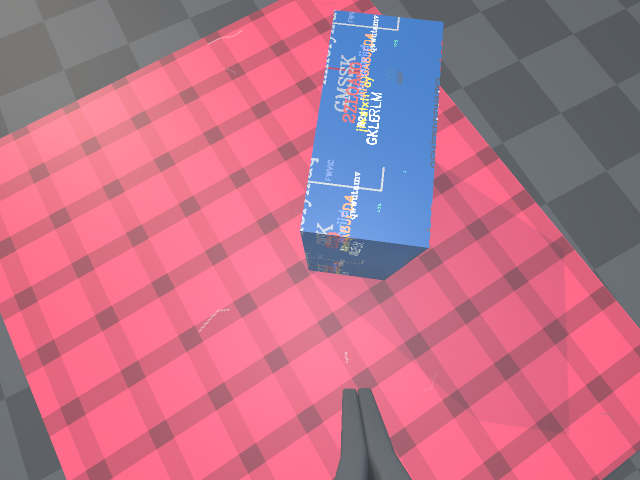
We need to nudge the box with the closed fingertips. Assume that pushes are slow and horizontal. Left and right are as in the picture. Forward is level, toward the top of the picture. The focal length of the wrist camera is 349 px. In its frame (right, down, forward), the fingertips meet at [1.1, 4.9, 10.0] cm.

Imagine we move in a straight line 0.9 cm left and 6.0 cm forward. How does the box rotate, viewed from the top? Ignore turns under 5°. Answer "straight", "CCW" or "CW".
CW

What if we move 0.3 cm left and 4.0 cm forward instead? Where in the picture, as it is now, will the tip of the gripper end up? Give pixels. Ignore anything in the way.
[344, 273]

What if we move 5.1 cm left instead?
[179, 411]
